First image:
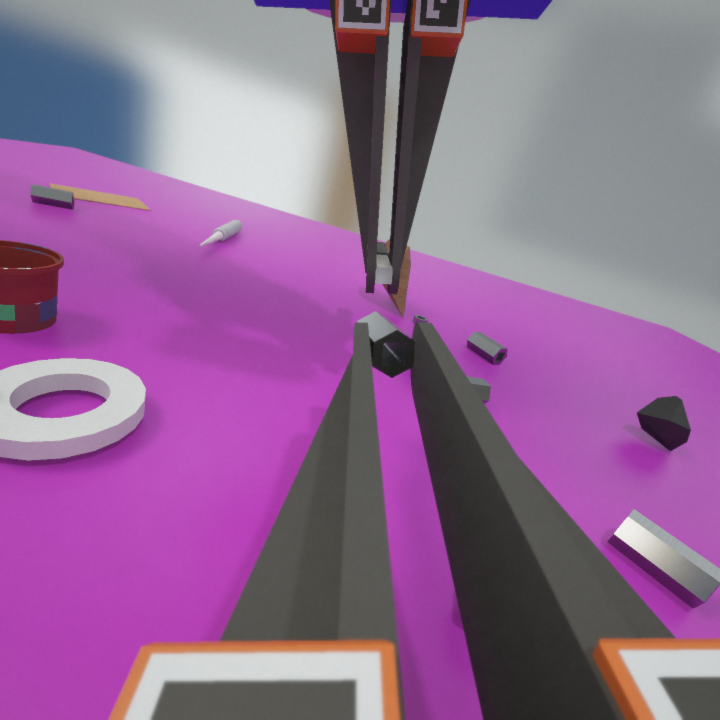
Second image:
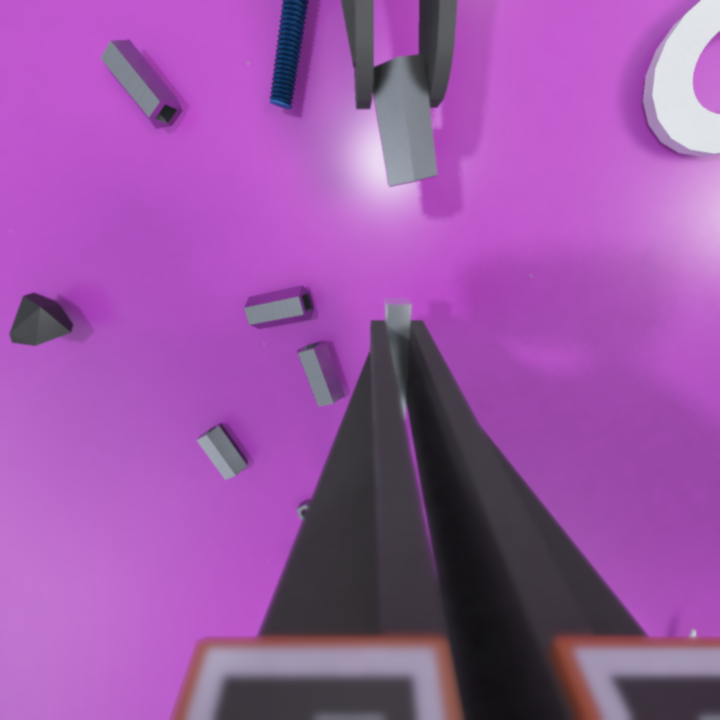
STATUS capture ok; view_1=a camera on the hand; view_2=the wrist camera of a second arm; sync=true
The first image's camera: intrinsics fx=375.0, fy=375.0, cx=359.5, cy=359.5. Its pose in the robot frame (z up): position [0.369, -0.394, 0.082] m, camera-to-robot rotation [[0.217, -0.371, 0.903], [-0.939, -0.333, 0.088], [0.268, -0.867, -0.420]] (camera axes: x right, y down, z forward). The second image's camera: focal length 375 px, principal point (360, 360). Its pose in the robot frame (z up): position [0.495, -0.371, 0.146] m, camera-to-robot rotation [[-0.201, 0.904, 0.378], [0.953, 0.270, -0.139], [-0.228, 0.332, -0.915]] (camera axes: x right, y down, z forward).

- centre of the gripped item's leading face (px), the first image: (373, 331)
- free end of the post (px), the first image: (384, 275)
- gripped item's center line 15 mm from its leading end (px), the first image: (385, 344)
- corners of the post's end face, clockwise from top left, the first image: (376, 267), (392, 267), (391, 284), (375, 283)
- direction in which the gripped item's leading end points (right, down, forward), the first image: [-0.20, -0.33, 0.92]
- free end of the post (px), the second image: (397, 301)
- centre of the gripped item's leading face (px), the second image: (411, 181)
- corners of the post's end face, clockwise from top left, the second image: (384, 298), (409, 298), (412, 304), (386, 304)
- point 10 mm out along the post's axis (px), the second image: (399, 260)
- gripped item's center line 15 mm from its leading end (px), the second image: (402, 113)
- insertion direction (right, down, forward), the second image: [0.00, 0.92, 0.39]
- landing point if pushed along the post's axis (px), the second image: (406, 289)
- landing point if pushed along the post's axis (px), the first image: (372, 309)

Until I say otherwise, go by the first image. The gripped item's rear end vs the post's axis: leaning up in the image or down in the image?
up

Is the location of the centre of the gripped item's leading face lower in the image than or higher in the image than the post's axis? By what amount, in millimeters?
13.6 mm lower

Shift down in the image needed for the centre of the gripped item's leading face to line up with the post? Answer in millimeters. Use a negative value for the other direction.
-13.6
